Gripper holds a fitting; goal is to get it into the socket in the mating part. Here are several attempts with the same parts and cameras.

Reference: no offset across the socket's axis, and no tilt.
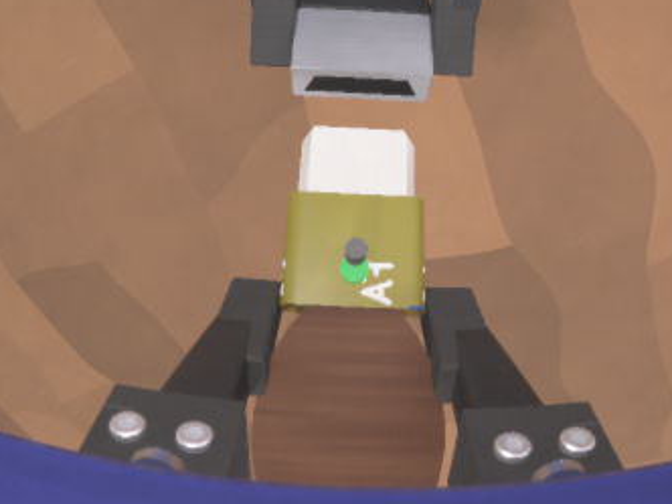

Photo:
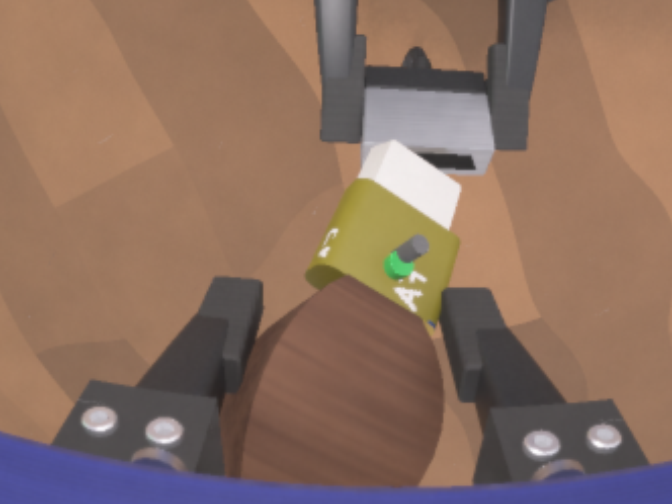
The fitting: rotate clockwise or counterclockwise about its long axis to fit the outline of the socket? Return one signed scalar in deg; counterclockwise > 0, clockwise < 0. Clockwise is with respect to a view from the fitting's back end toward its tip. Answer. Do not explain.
26

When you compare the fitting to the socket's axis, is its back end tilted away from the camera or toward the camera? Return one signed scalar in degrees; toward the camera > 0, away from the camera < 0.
12
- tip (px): x=421, y=168
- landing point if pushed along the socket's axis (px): x=420, y=153
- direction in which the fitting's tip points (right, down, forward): [0.32, -0.62, 0.72]

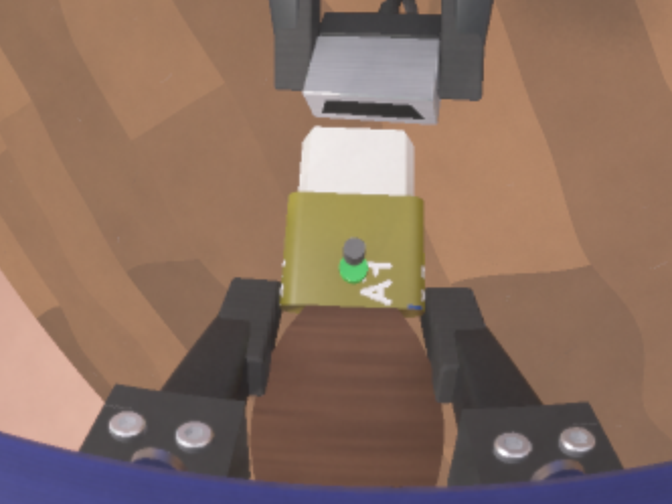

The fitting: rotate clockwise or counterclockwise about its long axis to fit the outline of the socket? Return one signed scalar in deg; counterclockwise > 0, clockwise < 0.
12

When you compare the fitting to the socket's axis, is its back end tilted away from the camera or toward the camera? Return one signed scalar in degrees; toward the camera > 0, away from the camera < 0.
2
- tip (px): x=358, y=134
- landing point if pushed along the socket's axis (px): x=367, y=89
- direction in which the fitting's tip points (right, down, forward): [0.03, -0.87, 0.49]

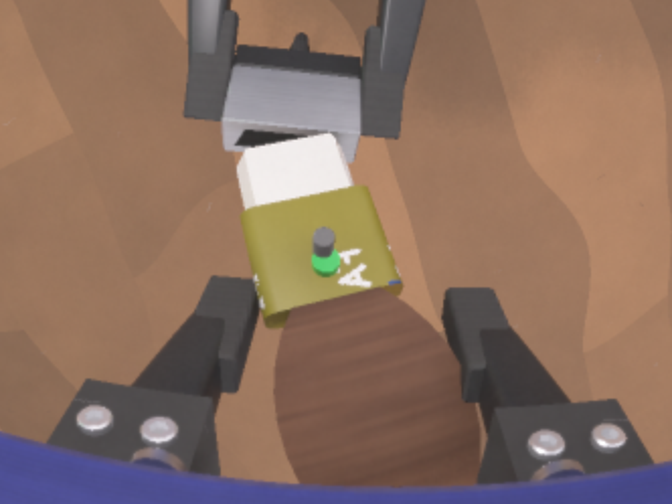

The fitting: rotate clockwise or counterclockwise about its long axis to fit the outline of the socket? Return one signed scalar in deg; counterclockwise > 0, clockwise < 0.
-4

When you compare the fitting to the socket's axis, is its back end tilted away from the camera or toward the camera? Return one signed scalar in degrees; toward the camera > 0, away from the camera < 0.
-1
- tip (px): x=288, y=147
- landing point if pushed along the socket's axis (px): x=289, y=134
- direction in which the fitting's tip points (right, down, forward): [-0.29, -0.76, 0.58]

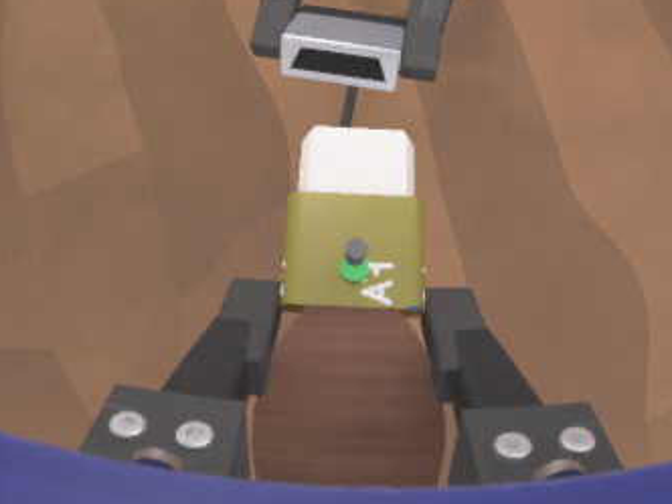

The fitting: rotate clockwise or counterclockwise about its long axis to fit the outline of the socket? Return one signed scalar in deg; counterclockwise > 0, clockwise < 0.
-1

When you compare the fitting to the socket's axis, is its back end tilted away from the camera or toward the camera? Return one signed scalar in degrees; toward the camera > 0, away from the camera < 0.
-28
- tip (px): x=358, y=134
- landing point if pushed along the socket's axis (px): x=374, y=73
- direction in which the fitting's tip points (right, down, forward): [0.03, -0.87, 0.49]

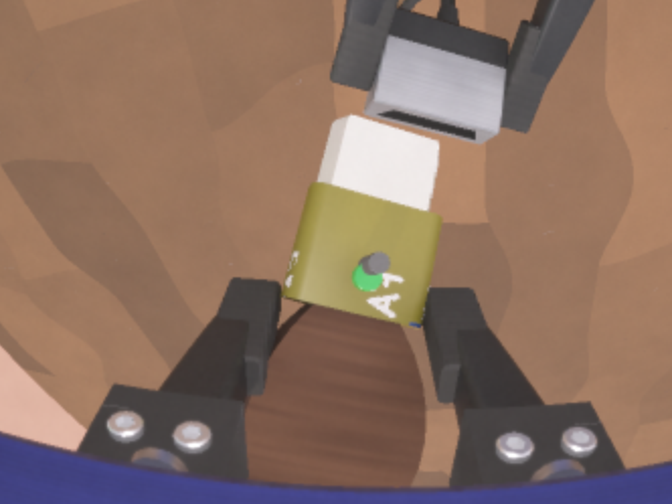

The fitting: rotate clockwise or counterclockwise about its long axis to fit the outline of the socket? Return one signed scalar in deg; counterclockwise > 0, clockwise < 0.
2

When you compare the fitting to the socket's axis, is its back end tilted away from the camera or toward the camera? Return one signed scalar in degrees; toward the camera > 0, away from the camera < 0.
4
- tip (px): x=391, y=131
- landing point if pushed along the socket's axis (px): x=399, y=93
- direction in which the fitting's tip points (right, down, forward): [0.22, -0.90, 0.38]
